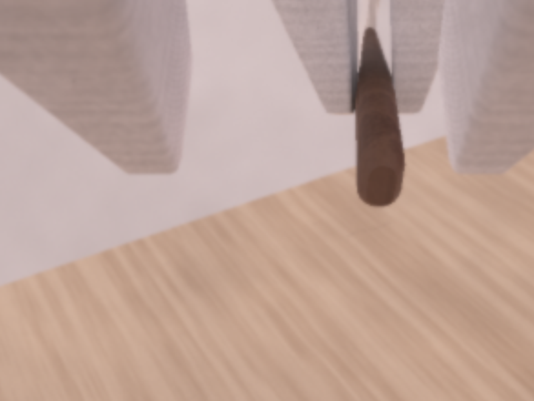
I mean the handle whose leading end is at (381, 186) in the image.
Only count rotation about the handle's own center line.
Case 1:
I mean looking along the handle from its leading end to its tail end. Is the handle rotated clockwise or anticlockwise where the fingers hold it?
Clockwise
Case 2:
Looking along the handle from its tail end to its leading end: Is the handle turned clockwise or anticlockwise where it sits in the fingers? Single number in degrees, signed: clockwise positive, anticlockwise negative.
-9
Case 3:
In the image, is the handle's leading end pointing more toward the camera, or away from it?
Toward
